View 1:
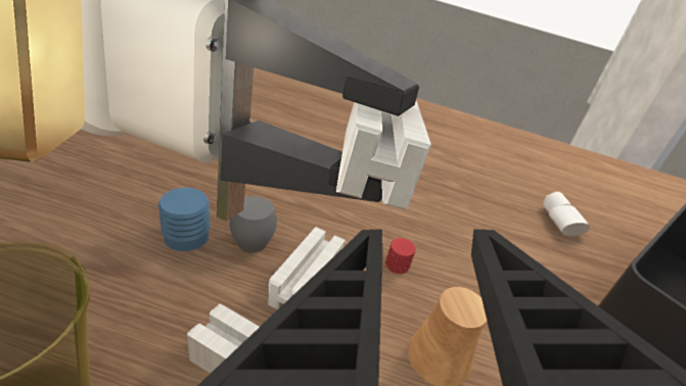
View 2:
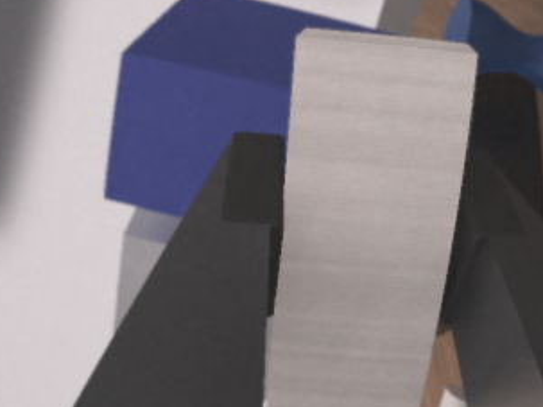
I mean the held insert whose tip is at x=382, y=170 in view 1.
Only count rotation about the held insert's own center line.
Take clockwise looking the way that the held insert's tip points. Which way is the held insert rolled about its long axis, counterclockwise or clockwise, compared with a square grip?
counterclockwise
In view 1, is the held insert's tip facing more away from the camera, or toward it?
toward
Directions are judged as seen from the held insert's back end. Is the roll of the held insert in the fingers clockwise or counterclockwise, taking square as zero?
counterclockwise
